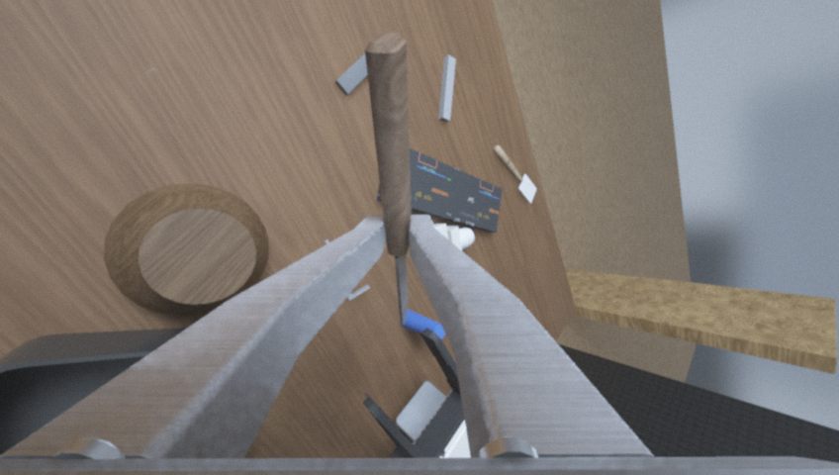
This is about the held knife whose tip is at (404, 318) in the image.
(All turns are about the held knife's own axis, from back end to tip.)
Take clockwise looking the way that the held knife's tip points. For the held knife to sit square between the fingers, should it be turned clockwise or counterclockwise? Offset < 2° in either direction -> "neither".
Counterclockwise

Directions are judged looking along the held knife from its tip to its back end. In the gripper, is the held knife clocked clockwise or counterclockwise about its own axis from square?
Counterclockwise

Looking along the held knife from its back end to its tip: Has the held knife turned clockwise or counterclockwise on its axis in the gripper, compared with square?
Clockwise

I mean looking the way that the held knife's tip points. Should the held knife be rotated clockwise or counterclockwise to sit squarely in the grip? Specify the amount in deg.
Counterclockwise, 11°
